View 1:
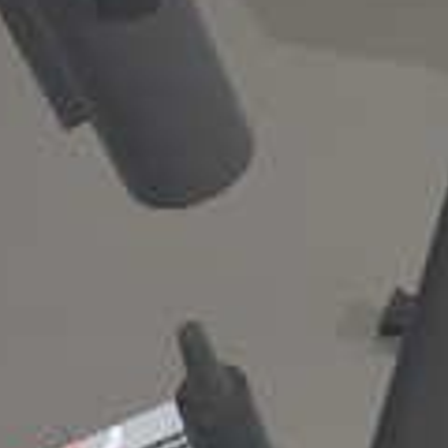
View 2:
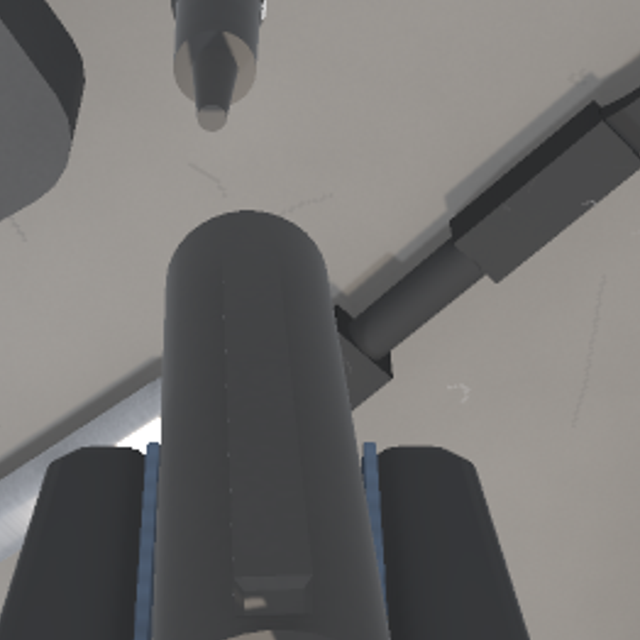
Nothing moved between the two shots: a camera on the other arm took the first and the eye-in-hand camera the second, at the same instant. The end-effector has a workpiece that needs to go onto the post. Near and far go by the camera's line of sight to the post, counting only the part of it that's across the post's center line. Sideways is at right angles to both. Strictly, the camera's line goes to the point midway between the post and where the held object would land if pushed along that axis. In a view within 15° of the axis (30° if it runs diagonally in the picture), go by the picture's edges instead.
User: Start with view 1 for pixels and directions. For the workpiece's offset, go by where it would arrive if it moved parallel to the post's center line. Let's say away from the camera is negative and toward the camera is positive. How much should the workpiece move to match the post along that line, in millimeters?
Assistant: +3.7 mm

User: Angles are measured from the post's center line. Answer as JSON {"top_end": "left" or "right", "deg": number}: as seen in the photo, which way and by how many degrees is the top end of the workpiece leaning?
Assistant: {"top_end": "left", "deg": 6}

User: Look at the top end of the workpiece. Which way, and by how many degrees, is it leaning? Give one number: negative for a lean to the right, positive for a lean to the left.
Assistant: +6°

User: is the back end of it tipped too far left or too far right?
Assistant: left

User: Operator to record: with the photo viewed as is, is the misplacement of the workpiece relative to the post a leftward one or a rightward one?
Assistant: Rightward

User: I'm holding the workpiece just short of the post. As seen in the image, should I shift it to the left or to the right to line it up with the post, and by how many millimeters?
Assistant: To the left, 5.4 mm

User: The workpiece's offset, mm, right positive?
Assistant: 5.4 mm
